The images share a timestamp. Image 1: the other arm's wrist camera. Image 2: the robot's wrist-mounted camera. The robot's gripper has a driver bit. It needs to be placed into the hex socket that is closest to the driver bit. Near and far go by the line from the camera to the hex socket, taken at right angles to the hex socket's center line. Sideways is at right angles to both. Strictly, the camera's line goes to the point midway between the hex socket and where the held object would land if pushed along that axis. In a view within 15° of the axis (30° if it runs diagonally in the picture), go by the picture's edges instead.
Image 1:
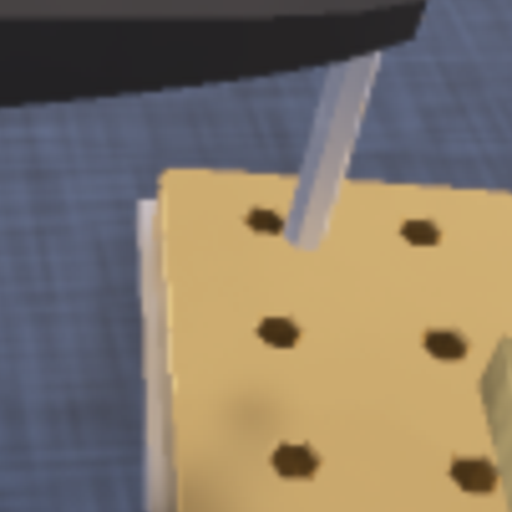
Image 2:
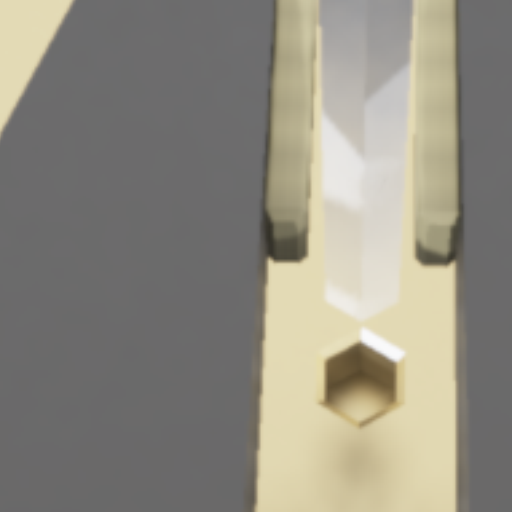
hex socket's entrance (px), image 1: x=278, y=329
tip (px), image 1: x=303, y=238
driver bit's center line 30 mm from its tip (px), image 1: x=347, y=87
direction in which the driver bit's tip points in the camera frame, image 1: [-0.03, 0.71, 0.70]
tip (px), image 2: x=362, y=283
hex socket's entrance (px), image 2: x=360, y=377
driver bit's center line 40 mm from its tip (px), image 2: x=366, y=25
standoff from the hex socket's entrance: 21.0 mm
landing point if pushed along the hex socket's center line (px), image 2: x=359, y=380
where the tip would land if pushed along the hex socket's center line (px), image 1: x=277, y=329
